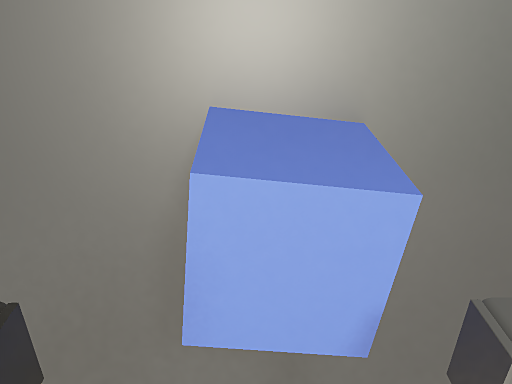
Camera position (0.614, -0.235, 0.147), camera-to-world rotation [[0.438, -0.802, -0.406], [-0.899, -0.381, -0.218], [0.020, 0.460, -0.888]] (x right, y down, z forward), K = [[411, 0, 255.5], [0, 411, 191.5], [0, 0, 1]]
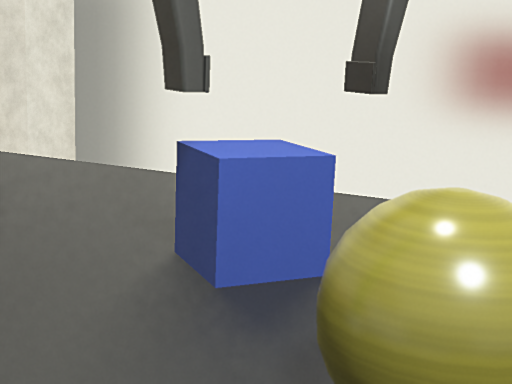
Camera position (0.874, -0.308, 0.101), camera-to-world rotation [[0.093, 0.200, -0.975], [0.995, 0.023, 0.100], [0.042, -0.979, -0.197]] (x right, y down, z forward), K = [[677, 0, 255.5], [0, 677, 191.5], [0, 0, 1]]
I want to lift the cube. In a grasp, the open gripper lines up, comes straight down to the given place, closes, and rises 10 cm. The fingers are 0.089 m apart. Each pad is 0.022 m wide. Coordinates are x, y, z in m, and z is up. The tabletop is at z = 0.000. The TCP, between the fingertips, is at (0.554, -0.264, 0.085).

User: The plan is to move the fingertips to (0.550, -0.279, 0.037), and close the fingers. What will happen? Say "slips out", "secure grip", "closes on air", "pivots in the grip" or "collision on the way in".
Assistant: secure grip

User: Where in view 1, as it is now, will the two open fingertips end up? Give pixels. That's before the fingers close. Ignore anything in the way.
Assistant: (146, 245) and (420, 244)

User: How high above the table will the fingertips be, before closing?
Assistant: 0.037 m

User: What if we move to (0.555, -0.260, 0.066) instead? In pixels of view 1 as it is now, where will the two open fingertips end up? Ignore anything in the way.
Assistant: (53, 272) and (414, 270)

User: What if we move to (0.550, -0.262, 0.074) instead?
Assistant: (41, 312) and (419, 309)
